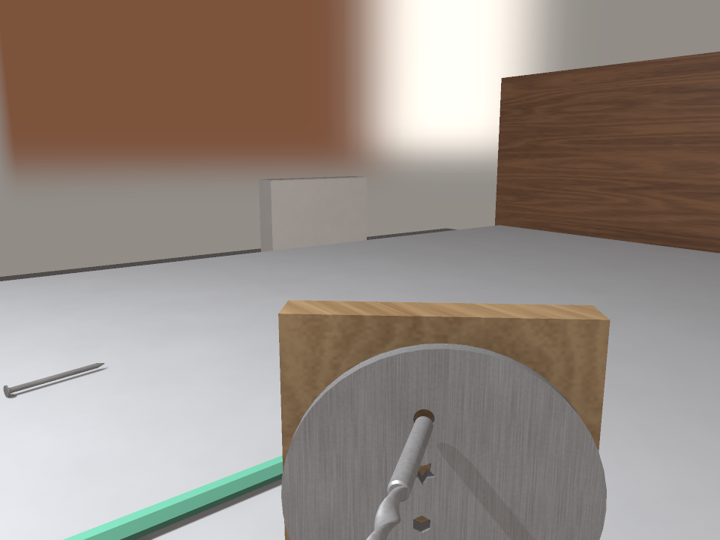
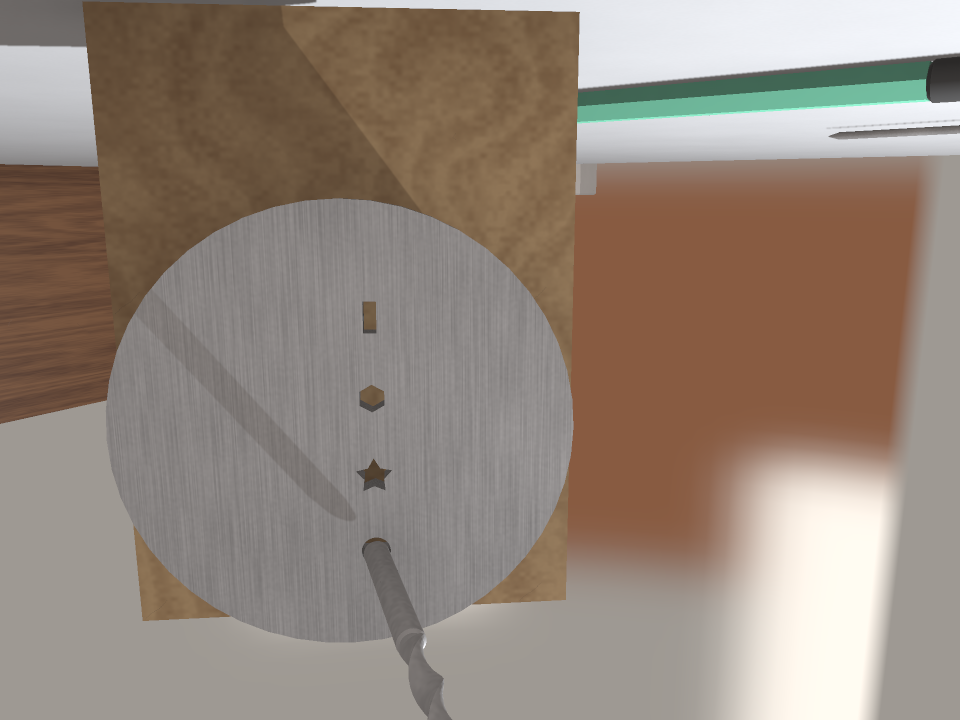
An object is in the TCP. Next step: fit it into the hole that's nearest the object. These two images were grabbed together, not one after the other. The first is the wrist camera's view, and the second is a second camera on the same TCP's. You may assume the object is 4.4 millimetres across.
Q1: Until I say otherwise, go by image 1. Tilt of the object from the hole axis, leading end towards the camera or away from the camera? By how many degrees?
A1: Away, 2°
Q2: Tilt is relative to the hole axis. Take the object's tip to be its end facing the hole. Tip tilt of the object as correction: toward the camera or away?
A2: As correction, the tip should be tilted 2° toward the camera.
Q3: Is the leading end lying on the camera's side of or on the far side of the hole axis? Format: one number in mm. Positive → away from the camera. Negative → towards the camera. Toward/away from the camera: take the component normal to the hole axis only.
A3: +0.6
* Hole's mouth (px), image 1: (424, 419)
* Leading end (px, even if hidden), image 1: (424, 424)
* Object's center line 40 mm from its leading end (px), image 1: (385, 525)
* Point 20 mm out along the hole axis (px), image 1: (427, 463)
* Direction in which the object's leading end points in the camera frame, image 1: [0.27, -0.18, 0.95]
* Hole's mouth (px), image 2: (376, 550)
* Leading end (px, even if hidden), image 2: (375, 551)
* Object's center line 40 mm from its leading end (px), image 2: (429, 689)
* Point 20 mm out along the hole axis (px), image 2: (372, 609)
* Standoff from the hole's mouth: 1.5 mm
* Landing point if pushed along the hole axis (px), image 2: (376, 547)
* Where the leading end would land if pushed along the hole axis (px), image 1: (424, 421)
